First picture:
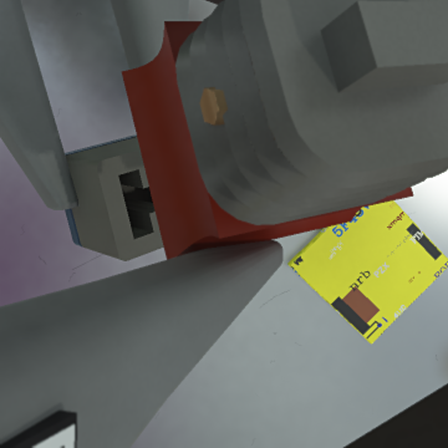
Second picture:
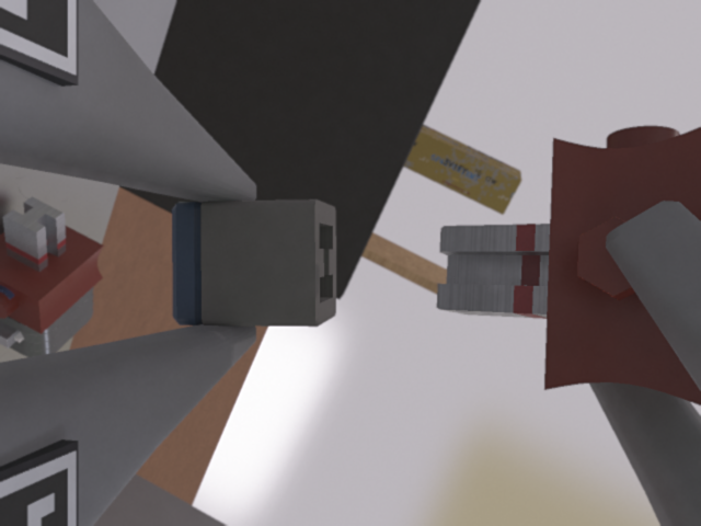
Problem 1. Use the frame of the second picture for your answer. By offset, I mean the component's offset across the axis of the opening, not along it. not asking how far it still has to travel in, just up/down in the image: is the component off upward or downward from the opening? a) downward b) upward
a
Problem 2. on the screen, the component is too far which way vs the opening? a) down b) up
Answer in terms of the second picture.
a
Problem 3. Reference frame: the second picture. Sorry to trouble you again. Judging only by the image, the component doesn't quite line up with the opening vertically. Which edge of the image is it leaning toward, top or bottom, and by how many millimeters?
Bottom, 2 mm
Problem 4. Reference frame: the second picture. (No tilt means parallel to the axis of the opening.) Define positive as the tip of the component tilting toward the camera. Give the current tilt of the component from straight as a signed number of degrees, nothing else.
-20
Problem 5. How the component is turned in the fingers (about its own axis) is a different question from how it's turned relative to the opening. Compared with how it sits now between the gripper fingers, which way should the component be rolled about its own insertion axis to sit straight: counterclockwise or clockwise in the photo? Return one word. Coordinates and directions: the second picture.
clockwise
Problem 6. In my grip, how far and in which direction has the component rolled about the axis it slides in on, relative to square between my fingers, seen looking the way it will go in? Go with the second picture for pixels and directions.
8° counterclockwise
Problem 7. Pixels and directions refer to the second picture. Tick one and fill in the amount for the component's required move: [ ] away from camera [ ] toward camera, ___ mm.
Away from camera, 7 mm
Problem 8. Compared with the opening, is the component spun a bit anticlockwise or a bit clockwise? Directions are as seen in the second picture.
clockwise
